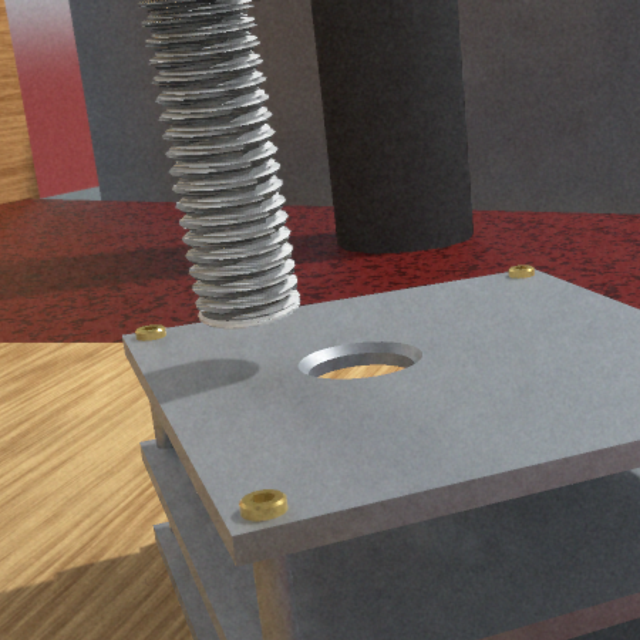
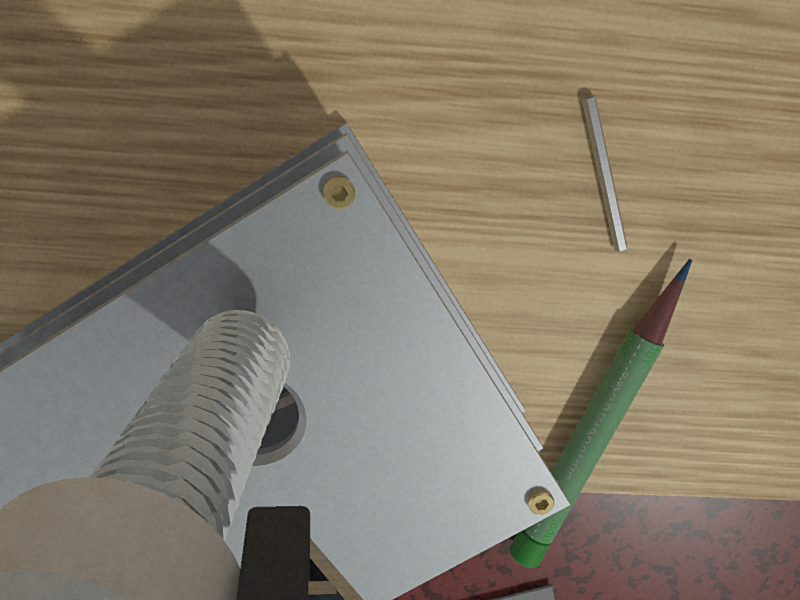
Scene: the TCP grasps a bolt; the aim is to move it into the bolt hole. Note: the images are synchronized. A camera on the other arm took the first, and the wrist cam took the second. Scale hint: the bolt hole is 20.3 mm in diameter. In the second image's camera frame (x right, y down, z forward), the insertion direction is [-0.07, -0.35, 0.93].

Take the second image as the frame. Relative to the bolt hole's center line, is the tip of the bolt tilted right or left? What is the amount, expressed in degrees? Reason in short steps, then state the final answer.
Tip at (242, 354)
50 mm back along its center line: (155, 512)
If it were straight, that would be at (193, 515)
The difference has a component of 37.4 px left
At about 7.72 px/mm, that's 37.4 / 7.72 = 4.8 mm
Its tail end leans asin(4.8 / 50) = 6° that way, so its tip points right
So: right, 6 degrees
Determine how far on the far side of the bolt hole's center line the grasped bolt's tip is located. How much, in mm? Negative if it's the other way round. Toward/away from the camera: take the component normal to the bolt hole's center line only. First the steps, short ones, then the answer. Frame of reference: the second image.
The second image: tip at (242, 354), bolt hole at (252, 420)
The first image: tip at (250, 311), bolt hole at (360, 359)
Let g be the gap along the axis, d the offset away from the second image's camera, and s the offset to the right in the second image
s ≈ -5.5 mm
In the second image it looks -12.2 mm out along the axis: 0.52 g + 0.86 d + 0.03 s = -12.2
In the first image it looks 11.2 mm out along the axis: 0.96 g - 0.15 d + 0.24 s = 11.2
Solving: g = 9.9 mm, d = -20.0 mm
So: -20.0
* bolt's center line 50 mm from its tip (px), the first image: (203, 44)
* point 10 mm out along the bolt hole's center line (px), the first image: (355, 308)
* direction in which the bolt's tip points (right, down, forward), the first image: [0.09, 0.92, 0.38]
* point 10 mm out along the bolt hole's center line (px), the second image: (247, 444)
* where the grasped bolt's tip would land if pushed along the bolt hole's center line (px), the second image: (248, 334)
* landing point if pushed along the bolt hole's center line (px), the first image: (256, 361)
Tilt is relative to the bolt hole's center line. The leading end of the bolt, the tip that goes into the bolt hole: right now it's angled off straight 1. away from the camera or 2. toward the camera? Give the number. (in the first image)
1
